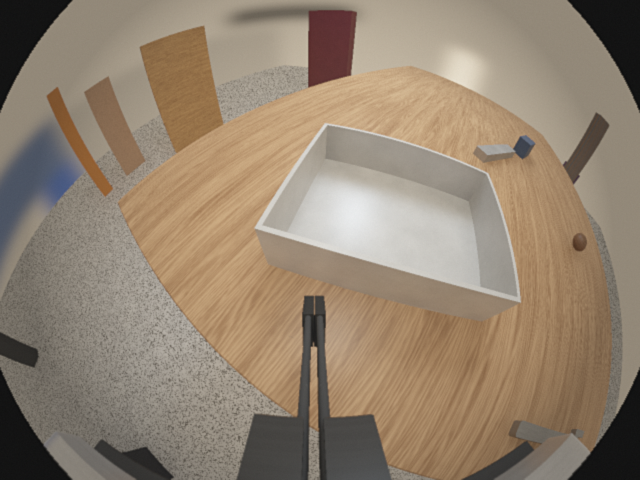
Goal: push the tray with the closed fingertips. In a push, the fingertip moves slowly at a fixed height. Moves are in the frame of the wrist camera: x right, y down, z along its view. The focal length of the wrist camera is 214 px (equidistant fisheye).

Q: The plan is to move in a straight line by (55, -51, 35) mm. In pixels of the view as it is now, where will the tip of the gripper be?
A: (382, 234)

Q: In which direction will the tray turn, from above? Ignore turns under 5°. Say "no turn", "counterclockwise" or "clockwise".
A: no turn

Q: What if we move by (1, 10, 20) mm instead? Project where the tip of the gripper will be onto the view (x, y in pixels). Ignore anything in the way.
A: (316, 315)

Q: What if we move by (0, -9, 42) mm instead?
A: (315, 284)
